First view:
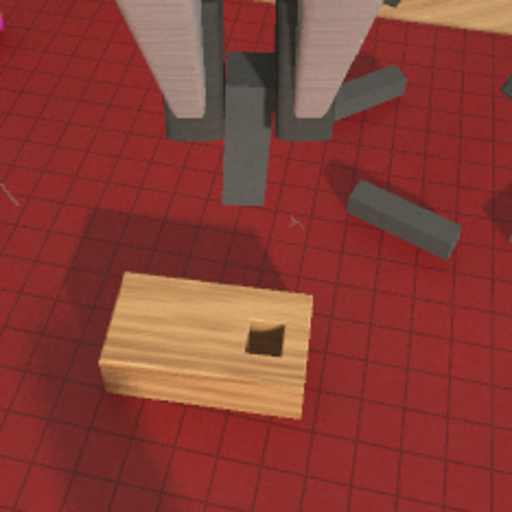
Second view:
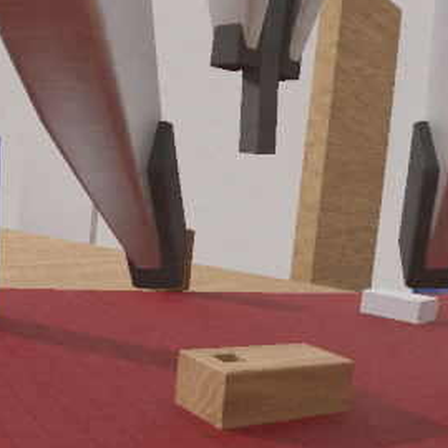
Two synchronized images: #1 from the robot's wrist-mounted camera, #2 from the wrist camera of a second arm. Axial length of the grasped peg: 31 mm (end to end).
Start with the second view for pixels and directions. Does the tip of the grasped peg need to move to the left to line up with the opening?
yes

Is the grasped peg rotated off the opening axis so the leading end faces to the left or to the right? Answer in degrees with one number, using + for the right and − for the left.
+4.0

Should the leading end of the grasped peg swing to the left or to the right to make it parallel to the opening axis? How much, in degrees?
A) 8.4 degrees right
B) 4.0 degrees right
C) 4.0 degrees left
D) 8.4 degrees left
C

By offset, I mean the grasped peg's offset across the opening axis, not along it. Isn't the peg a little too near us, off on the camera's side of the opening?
No
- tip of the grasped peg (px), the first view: (243,188)
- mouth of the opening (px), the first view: (265,337)
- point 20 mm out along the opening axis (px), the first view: (266,291)
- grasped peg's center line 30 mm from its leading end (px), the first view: (250,75)
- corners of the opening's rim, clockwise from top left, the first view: (249,319), (285,323), (280,356), (244,351)
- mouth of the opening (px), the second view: (229,357)
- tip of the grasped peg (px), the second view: (257,153)
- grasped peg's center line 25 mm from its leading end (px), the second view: (260,68)
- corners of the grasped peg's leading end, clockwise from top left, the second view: (238,152), (257,152), (275,154), (257,154)
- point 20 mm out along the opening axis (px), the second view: (236,289)
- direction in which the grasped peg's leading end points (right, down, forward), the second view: [-0.04, 1.00, 0.08]
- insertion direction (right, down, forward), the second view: [-0.11, 0.99, 0.09]
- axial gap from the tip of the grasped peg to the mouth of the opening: 59.3 mm
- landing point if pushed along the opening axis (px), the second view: (235,353)
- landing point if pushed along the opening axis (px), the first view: (244,347)
